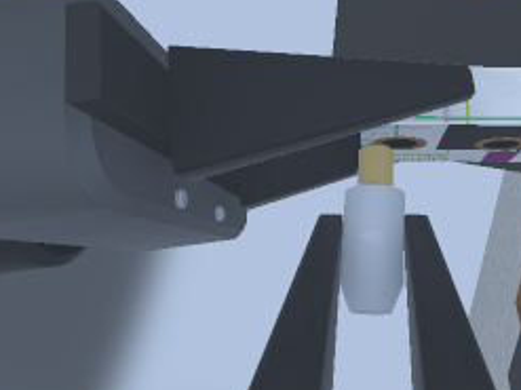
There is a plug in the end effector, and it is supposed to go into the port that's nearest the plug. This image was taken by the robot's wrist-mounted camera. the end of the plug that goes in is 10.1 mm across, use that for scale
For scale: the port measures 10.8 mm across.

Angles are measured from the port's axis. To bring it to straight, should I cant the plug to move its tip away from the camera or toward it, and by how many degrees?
Tip toward the camera, 9.9°

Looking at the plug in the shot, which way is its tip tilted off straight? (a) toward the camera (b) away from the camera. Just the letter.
b

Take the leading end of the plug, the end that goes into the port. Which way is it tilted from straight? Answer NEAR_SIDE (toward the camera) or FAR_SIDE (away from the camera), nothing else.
FAR_SIDE

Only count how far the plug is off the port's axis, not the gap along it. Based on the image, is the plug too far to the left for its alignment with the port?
Yes
